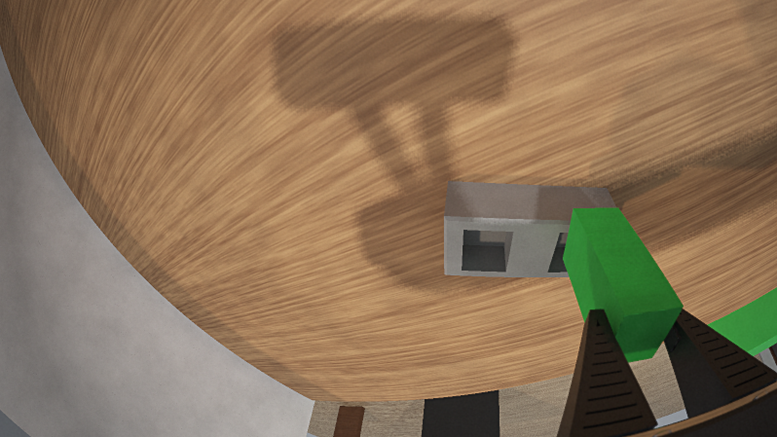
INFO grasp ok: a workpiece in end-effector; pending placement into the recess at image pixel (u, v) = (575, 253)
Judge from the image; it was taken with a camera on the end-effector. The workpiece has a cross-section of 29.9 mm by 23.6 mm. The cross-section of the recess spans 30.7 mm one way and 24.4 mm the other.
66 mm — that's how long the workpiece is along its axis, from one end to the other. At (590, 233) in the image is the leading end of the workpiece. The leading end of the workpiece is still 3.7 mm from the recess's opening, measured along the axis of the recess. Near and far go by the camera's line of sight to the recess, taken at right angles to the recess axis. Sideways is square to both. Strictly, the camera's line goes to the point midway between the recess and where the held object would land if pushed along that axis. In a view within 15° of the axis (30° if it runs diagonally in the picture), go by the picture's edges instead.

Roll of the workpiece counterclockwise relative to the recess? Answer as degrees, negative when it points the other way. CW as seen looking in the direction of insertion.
1

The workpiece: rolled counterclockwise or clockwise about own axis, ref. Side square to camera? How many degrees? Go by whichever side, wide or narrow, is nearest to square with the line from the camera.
34° clockwise

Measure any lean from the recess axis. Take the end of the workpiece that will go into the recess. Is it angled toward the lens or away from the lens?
Away from the lens

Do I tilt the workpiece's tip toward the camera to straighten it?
Yes.

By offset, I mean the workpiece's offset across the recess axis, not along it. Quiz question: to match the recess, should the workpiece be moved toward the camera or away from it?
Away from it

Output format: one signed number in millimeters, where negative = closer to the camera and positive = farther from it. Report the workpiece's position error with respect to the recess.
-15.0
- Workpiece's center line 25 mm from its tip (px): (606, 266)
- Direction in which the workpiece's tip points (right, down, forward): [0.01, -0.43, 0.90]
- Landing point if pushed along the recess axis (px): (588, 228)
